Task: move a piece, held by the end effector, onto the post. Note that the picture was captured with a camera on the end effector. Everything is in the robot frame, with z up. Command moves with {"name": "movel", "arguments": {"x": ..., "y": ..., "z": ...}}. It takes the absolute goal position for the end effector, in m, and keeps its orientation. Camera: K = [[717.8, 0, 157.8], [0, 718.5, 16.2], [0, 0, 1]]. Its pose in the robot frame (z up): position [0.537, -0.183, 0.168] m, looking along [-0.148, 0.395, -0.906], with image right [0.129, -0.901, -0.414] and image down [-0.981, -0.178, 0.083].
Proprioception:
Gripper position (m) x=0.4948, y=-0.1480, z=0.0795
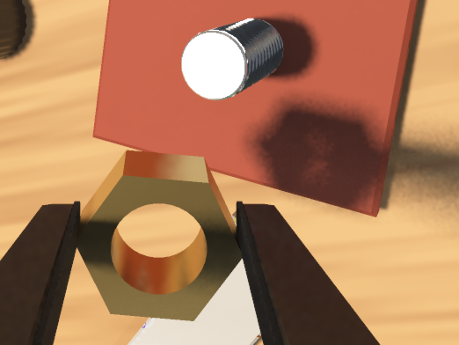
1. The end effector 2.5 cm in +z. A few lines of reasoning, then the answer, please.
Now at x=0.4948, y=-0.1480, z=0.0795
Move by x=0.0000, y=0.0000, z=0.0250
x: 0.4948 + 0.0000 = 0.4948
y: -0.1480 + 0.0000 = -0.1480
z: 0.0795 + 0.0250 = 0.1045
Answer: {"name": "movel", "arguments": {"x": 0.4948, "y": -0.1480, "z": 0.1045}}

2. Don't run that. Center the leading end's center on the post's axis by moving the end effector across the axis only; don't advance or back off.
{"name": "movel", "arguments": {"x": 0.5143, "y": -0.1469, "z": 0.0795}}
